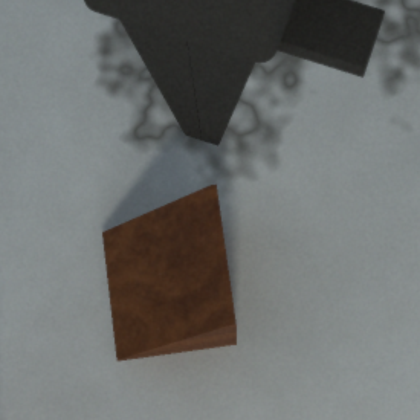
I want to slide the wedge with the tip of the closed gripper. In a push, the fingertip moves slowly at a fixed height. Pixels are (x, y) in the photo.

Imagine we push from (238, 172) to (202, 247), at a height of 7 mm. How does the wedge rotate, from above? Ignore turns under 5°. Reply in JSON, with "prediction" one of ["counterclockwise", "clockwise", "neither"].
{"prediction": "neither"}
